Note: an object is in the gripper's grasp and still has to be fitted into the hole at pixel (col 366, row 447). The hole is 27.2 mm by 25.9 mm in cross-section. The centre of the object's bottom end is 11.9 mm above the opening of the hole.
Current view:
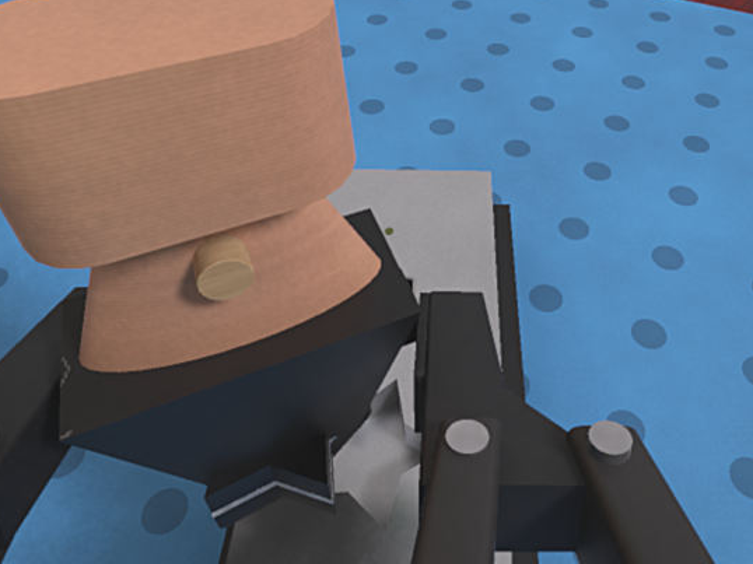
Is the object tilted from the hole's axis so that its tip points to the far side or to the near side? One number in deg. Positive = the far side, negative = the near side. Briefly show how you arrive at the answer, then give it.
If it were straight, the object would be seen about 28° from end-on
It's seen about 31° from end-on
Its upper end leans 31 - 28 = 3° to the far side, so its tip points to the near side
Final answer: -3

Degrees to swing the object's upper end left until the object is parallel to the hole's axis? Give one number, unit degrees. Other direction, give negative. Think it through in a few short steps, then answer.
Tip at [287, 450]
50 mm back along its center line: [212, 223]
If it were straight, that would be at [224, 236]
The difference has a component of 10.8 px left
At about 9.47 px/mm, that's 10.8 / 9.47 = 1.1 mm
Its upper end leans asin(1.1 / 50) = 1° that way, so its tip points right
Final answer: -1

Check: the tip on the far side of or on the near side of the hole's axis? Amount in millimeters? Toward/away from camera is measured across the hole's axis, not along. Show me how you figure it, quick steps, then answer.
Tip at [287, 450], hole at [366, 447]
Gap along the axis ≈ 11.9 mm
Pushed straight in, it lands at [297, 484]
Its miss has a component of 13.0 px to the near side
Scale that way ≈ 5.6 px/mm
Offset = 13.0 / 5.6 = 2.3 mm
Final answer: 2.3 mm to the near side

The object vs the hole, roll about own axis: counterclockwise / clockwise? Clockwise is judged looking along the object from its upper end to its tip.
counterclockwise

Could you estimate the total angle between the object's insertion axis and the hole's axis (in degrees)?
3
